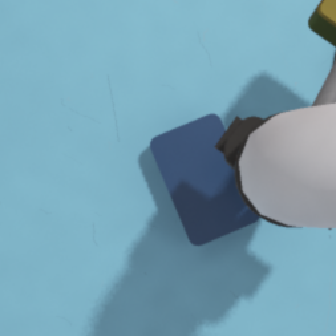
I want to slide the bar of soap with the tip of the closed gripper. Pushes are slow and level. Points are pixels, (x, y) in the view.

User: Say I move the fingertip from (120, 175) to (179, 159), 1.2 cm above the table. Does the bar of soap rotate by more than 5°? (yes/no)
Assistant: yes
